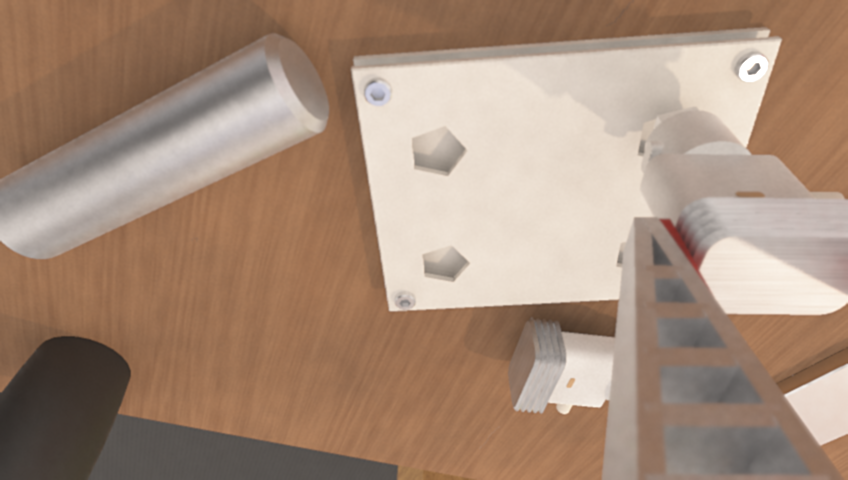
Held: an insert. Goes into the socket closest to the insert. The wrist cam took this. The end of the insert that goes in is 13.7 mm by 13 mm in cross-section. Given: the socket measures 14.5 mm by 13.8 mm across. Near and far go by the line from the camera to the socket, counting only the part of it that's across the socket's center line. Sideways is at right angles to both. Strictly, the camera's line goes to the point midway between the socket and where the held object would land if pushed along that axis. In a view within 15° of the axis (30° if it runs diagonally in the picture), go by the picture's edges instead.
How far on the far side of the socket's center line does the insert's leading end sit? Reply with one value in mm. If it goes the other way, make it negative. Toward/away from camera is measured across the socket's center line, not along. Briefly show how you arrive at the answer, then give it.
Leading end at (676, 131), socket at (665, 137)
Gap along the axis ≈ 5.2 mm
Pushed straight in, it lands at (668, 121)
Its miss has a component of 12.5 px nearer to the camera
Scale that way ≈ 3.35 px/mm
Offset = 12.5 / 3.35 = 3.7 mm
So: -3.7
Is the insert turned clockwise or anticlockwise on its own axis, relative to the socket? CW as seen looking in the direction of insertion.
clockwise
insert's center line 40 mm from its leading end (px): (753, 240)
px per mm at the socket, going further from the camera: 3.3
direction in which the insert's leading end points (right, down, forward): [0.00, -0.63, 0.77]
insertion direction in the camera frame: [0.00, -0.63, 0.77]
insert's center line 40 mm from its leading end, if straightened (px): (753, 240)
